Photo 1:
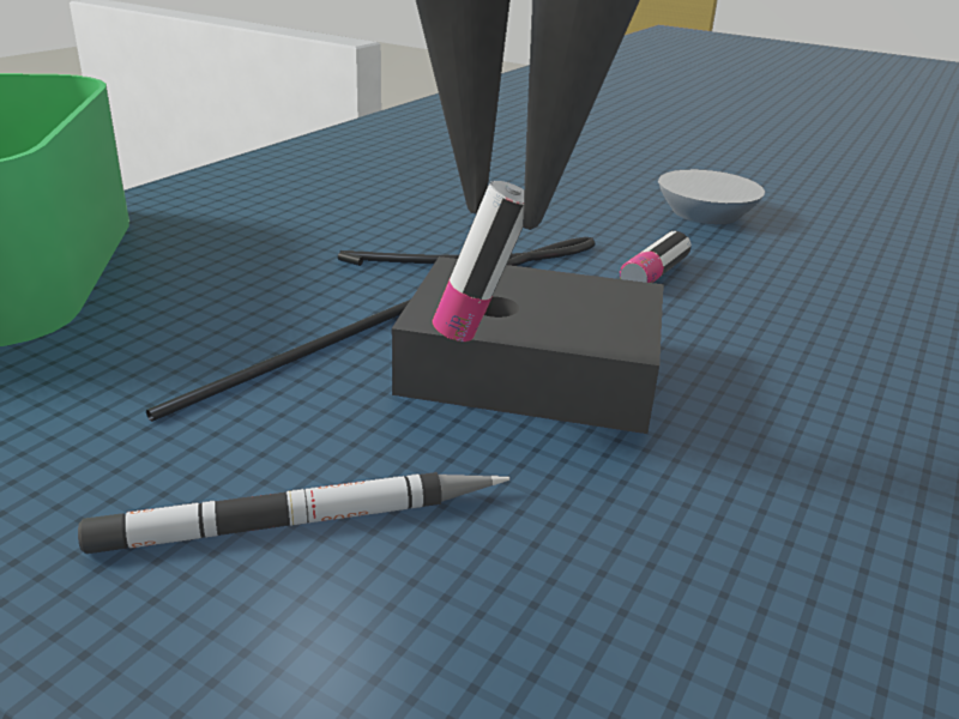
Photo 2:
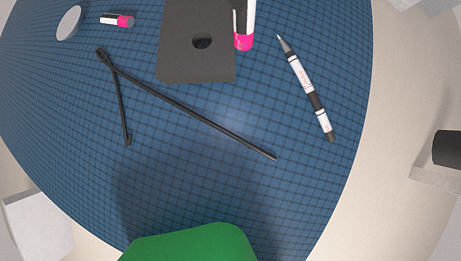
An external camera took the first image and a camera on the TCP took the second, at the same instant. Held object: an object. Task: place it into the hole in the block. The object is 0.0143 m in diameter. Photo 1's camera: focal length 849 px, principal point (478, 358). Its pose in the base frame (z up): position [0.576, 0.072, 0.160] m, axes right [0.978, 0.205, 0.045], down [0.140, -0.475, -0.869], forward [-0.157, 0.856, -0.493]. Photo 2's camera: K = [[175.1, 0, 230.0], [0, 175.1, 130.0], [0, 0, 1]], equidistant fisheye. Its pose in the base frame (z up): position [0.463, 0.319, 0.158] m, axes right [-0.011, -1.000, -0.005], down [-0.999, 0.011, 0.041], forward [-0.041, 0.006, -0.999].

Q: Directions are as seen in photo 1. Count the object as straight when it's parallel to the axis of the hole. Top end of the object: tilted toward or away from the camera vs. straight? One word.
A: toward
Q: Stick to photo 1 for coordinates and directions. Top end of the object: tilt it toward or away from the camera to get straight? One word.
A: away
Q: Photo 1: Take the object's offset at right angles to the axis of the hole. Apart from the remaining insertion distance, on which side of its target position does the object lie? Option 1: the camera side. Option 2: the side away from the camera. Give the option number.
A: 1
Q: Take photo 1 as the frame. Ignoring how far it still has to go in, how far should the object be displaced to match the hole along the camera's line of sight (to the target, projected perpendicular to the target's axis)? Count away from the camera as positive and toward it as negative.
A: +31.0 mm
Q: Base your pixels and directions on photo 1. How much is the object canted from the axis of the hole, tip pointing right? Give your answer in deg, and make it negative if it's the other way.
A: -18.8
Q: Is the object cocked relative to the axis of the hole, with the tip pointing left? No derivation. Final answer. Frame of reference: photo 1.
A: yes
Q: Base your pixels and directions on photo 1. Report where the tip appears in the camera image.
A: (453, 329)
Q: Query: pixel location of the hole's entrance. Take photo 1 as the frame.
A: (495, 306)
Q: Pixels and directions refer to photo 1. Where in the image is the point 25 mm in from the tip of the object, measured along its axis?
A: (481, 263)
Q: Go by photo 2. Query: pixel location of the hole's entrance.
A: (201, 40)
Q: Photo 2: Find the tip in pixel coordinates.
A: (243, 44)
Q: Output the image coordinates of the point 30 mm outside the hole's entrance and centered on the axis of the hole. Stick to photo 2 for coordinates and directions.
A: (194, 21)
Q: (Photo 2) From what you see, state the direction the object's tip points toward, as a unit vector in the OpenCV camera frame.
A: [0.04, 0.28, 0.96]
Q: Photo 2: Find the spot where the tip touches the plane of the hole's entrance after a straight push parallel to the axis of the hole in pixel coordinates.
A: (242, 47)
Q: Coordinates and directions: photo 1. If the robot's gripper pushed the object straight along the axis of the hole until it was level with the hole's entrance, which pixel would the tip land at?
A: (452, 346)
